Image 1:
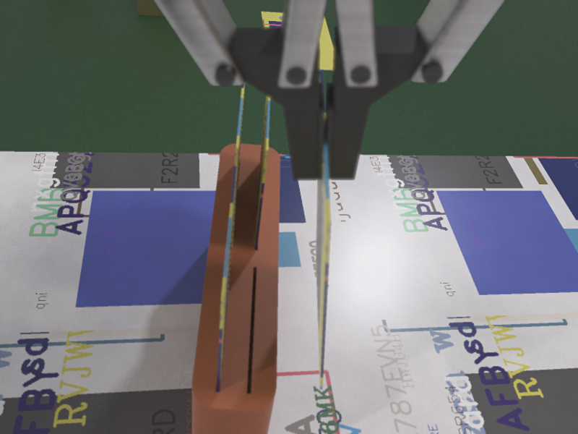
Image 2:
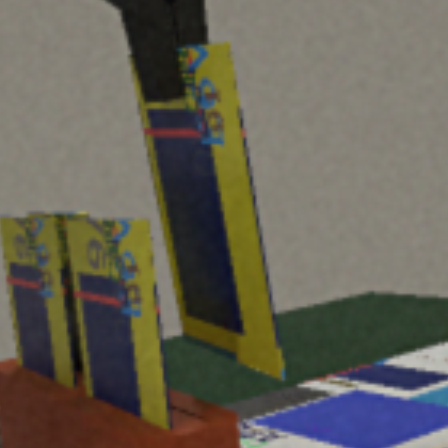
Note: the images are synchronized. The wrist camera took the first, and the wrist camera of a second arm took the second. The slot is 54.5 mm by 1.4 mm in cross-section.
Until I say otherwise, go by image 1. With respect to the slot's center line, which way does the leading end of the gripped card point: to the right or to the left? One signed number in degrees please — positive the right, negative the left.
+7
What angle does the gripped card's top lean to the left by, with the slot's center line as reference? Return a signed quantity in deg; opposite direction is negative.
+7
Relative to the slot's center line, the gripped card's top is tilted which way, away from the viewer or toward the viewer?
Toward
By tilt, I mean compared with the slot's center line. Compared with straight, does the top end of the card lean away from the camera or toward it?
toward
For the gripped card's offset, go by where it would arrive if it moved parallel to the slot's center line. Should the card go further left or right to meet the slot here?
left
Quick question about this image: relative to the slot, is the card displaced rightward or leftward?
It's displaced rightward.
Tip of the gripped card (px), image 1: [318, 317]
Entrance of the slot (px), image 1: [252, 324]
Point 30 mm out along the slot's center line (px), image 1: [258, 272]
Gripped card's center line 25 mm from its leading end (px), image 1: [320, 277]
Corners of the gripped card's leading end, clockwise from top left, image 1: [315, 259], [318, 259], [322, 385], [319, 385]
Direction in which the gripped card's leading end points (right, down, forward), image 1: [0.02, 0.64, 0.77]
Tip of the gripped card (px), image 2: [230, 358]
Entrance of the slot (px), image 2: [159, 402]
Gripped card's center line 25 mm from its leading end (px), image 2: [215, 274]
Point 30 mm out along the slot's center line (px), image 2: [147, 294]
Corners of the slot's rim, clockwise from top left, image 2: [118, 387], [122, 386], [208, 419], [203, 420]
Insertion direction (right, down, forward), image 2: [0.10, 0.98, 0.16]
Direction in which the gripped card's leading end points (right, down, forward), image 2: [0.18, 0.94, 0.29]
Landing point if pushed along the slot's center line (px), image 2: [233, 385]
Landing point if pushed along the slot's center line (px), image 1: [315, 330]
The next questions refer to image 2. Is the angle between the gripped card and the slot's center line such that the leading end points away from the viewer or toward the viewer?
Away
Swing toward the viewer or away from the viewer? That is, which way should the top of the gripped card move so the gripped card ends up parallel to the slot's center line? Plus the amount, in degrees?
Away, 8°
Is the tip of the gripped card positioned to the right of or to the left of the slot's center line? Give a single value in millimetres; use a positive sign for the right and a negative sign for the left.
+21
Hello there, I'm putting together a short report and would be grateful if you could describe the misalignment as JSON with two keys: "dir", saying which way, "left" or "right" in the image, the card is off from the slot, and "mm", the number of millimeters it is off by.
{"dir": "right", "mm": 21}
